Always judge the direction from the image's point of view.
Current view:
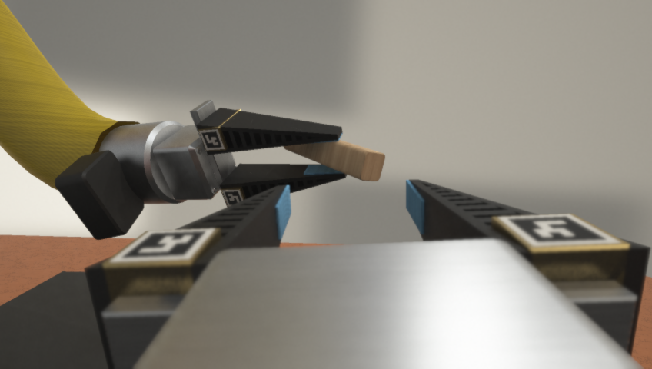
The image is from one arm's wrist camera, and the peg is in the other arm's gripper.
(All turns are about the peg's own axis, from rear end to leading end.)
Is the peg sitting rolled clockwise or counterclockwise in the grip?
Clockwise
